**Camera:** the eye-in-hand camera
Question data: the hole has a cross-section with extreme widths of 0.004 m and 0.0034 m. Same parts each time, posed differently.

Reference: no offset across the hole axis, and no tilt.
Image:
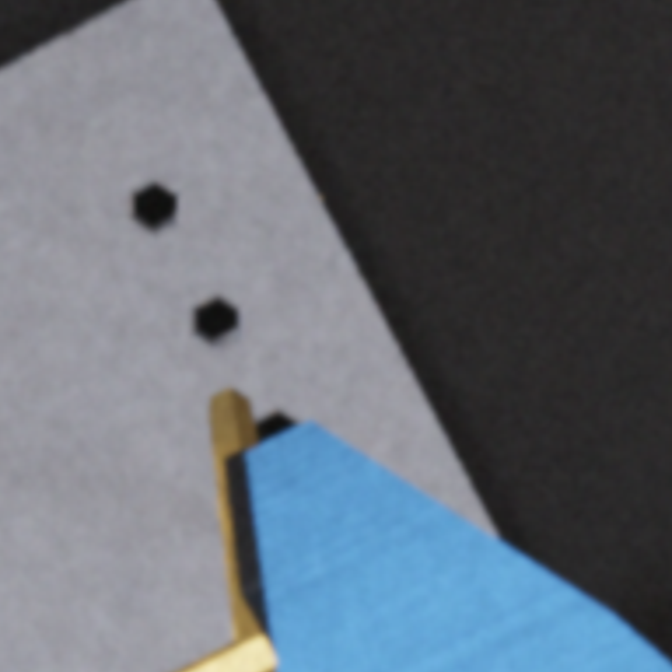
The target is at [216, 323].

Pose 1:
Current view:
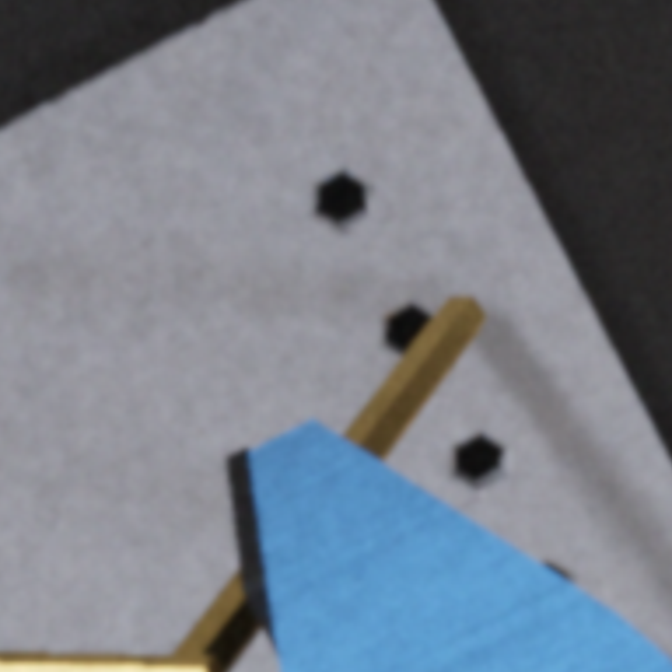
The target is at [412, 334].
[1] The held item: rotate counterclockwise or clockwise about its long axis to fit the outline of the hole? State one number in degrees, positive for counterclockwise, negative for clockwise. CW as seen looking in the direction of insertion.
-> 21

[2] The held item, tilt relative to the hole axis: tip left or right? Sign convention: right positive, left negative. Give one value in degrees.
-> 19

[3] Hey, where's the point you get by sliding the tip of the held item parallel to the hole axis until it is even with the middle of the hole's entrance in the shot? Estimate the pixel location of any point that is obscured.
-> [462, 309]

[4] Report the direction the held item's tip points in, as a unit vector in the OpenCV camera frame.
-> [0.34, -0.33, 0.88]

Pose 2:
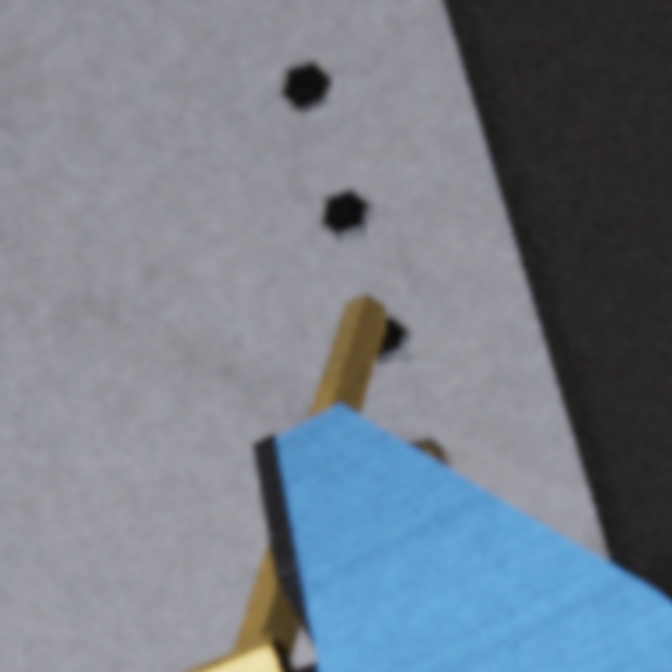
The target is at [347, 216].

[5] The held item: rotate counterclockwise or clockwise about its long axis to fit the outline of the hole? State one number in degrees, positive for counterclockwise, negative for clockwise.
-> -10

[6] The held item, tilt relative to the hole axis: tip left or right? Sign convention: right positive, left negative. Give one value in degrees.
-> 11

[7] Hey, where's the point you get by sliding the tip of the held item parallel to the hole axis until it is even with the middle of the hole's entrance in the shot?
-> [332, 242]

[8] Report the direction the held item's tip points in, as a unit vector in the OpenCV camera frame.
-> [0.17, -0.32, 0.93]

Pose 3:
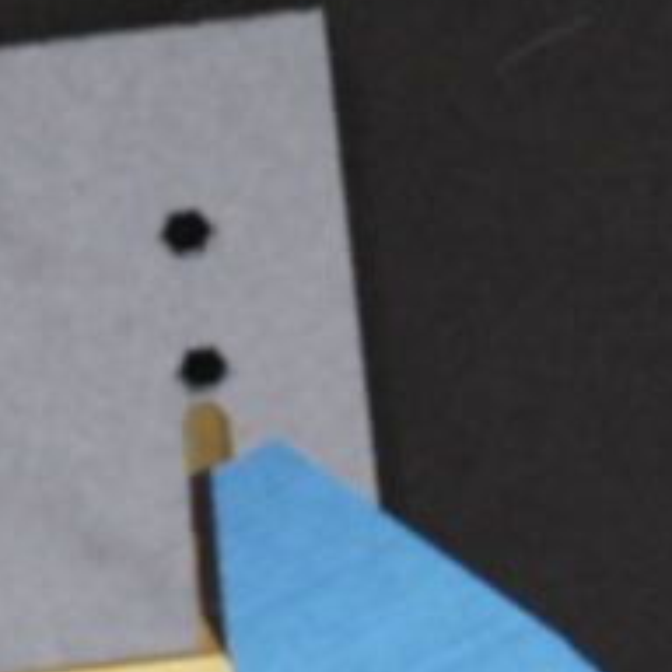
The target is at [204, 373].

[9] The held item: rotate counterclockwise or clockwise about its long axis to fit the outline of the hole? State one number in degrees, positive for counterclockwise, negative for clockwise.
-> 0

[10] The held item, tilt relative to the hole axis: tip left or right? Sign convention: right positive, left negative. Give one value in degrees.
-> 0

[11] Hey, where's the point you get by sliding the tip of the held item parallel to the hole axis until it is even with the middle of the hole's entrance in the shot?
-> [200, 374]

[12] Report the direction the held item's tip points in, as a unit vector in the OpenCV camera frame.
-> [0.00, -0.20, 0.98]

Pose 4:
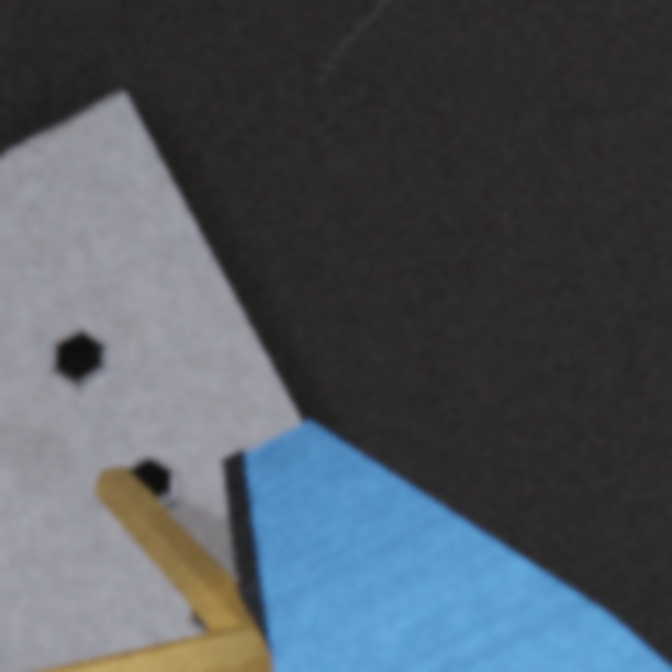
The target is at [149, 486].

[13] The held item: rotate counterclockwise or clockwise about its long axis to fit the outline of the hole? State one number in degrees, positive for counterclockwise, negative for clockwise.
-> 17

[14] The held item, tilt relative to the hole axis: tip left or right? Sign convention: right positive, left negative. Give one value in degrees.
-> -5

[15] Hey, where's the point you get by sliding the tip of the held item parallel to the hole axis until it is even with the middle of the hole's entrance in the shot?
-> [112, 473]

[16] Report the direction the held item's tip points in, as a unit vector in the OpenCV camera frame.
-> [-0.13, -0.09, 0.99]
